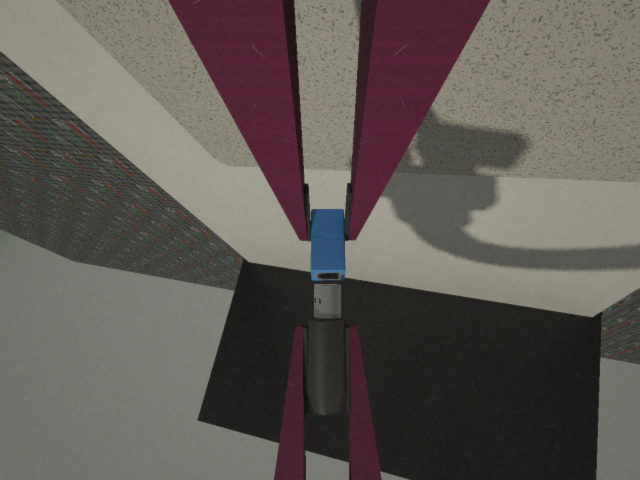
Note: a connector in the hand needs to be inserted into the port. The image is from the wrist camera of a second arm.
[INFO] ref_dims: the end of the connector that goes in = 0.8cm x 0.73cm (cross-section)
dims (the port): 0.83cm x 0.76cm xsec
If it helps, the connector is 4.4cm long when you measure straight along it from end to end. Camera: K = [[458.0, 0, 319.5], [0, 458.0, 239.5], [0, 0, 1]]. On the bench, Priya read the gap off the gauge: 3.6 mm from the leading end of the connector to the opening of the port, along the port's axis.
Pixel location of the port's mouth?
(328, 276)
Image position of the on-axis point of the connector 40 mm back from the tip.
(326, 398)
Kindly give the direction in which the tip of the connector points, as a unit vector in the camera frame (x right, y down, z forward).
[0.00, -1.00, 0.06]
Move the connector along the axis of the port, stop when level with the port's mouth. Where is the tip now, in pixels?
(326, 274)
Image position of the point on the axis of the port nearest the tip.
(328, 285)
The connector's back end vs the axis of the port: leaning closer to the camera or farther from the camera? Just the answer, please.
Farther
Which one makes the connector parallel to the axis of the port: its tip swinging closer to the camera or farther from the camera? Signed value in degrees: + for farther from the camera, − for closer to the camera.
16
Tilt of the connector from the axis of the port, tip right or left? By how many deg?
0 degrees
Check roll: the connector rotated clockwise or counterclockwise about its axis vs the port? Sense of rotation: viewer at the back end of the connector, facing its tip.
Clockwise
